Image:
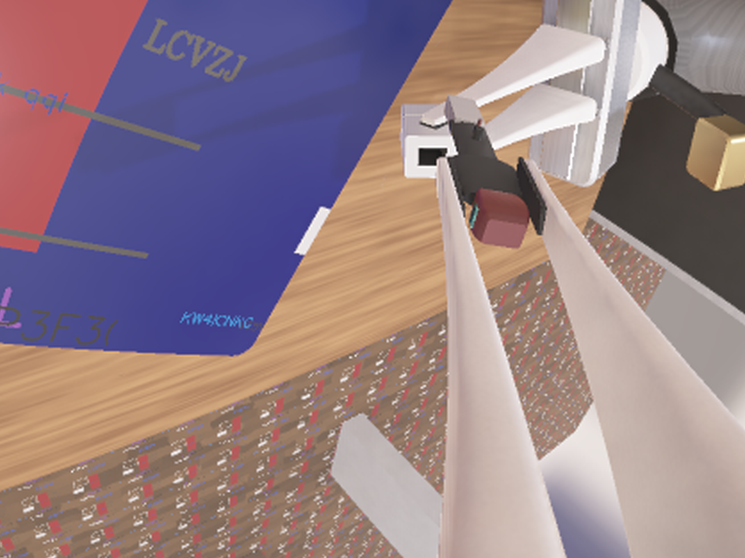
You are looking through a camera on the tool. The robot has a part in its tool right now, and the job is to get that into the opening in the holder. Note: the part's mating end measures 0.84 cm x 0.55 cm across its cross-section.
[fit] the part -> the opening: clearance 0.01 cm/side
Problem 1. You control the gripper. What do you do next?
Roll the part 10 degrees anticlockwise, as seen from its tail end. Move the part 12.5 mm to the left and 17.5 mm further from the camera. Then slide it straight in.
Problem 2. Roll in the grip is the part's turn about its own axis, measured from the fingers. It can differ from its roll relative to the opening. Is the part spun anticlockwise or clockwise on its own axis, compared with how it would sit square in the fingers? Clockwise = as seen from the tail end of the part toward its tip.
clockwise
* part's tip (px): (458, 103)
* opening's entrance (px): (432, 157)
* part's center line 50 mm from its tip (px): (486, 180)
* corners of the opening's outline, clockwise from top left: (419, 148), (446, 149), (444, 165), (418, 164)
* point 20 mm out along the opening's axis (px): (438, 186)
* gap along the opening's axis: 5.0 mm
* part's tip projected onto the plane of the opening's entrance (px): (456, 98)
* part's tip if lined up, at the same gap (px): (433, 163)
